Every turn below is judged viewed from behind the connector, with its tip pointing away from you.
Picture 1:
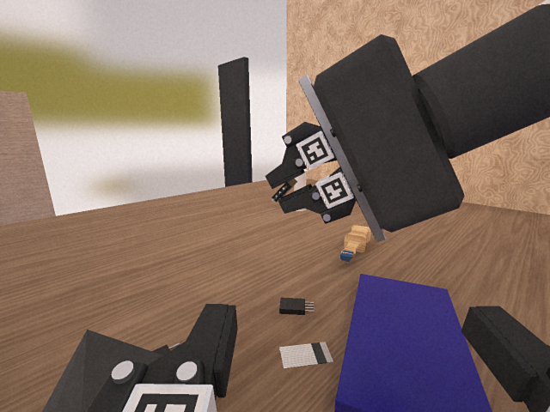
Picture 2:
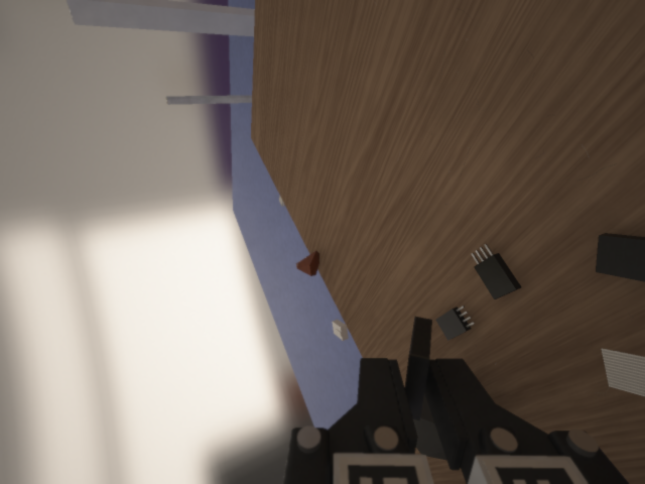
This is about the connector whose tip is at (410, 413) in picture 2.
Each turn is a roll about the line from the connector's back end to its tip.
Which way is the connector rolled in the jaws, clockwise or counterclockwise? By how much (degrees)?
clockwise, 19°

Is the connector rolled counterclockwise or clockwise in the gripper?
clockwise
